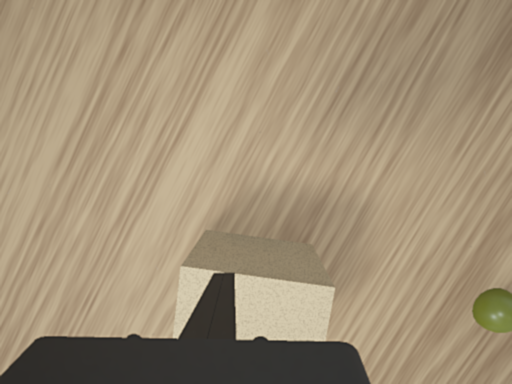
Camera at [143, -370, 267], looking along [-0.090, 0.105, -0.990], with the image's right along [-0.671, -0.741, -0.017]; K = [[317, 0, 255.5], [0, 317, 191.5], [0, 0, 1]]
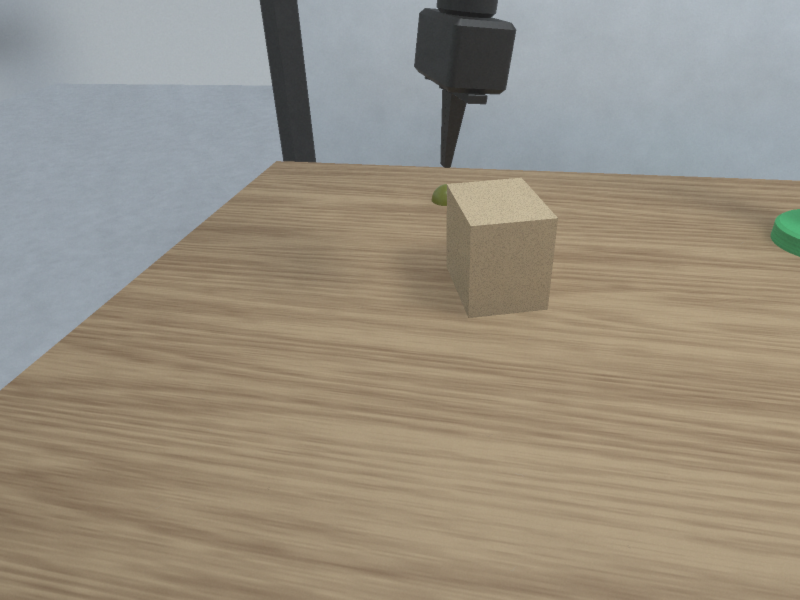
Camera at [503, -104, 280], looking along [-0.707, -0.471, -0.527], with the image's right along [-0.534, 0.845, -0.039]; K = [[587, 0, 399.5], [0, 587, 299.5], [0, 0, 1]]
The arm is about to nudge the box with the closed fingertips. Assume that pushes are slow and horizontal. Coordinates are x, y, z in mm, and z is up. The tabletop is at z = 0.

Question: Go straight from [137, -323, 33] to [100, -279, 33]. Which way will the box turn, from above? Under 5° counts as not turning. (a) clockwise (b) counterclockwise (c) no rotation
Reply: b
